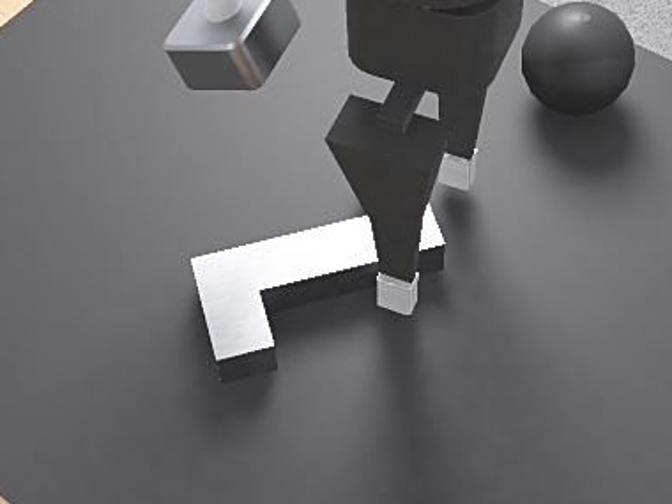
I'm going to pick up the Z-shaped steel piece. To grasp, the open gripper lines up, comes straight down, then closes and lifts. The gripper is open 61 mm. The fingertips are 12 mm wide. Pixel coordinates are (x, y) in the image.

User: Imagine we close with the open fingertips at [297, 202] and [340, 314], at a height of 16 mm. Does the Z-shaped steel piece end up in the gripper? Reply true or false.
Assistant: true
